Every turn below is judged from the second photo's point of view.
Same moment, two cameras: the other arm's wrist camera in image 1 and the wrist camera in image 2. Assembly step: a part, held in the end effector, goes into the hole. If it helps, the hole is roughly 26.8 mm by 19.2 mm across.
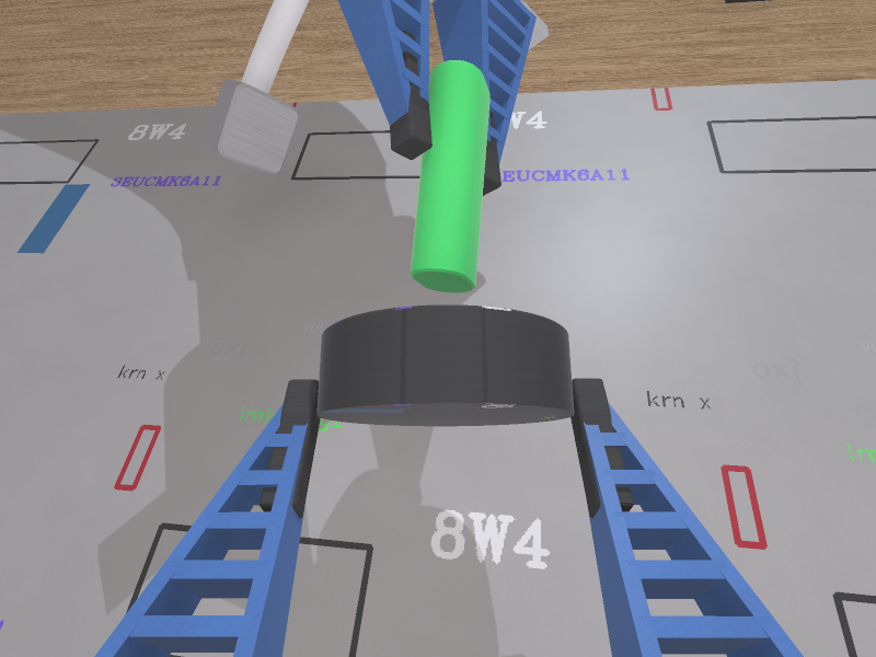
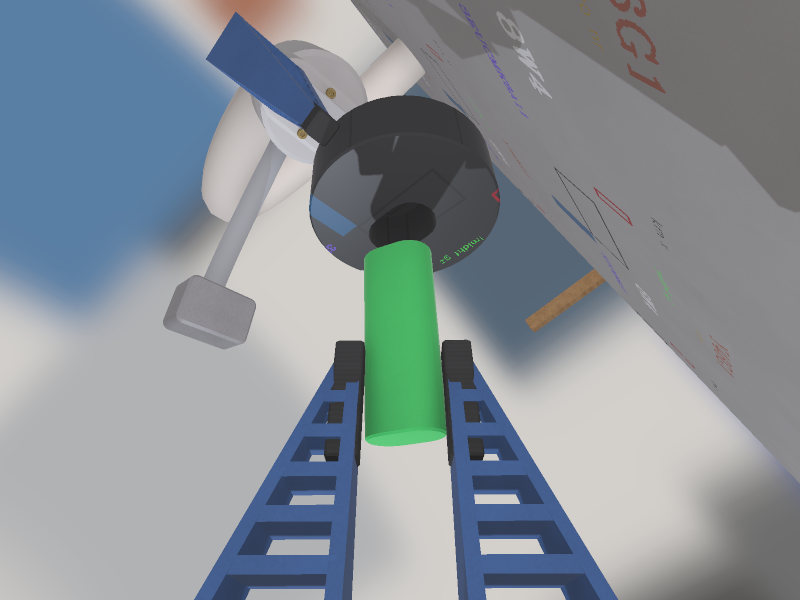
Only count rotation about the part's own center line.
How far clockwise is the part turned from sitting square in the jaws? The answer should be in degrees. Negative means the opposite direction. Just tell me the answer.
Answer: -25
